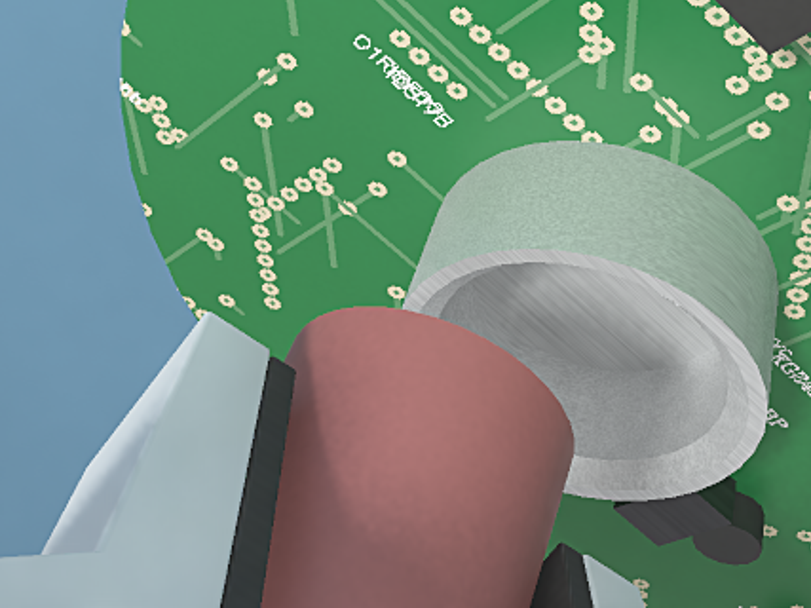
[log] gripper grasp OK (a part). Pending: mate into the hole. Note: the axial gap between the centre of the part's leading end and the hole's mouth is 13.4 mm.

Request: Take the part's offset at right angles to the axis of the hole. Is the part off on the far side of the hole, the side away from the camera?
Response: No
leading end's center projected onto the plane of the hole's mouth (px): (469, 285)
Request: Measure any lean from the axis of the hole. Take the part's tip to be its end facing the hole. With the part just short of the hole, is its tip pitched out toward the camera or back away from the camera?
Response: Out toward the camera
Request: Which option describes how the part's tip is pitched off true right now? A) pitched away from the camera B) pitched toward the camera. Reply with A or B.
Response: B
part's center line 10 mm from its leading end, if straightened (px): (392, 515)
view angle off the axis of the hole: 52.4 deg
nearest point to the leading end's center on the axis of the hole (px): (544, 510)
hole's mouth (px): (573, 384)
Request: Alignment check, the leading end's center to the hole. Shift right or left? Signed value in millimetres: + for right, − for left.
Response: 11.3
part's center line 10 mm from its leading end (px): (384, 517)
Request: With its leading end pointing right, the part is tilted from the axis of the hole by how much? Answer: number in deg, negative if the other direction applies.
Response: 3.0
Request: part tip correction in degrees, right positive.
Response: -3.0
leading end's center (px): (428, 407)
